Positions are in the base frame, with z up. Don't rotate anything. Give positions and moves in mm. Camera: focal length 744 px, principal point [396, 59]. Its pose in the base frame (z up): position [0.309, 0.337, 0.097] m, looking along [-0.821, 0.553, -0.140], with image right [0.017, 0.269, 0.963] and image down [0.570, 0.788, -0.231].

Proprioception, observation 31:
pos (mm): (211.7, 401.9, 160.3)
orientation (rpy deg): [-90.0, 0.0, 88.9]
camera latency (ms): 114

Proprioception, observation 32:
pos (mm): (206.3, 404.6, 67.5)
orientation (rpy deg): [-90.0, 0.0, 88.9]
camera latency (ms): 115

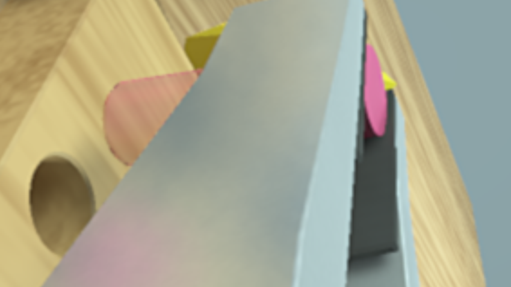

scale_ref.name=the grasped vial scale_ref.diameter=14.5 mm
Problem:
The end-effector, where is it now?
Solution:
(206.3, 404.6, 67.5)

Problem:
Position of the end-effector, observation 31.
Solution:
(211.7, 401.9, 160.3)

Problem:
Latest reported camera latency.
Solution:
115 ms
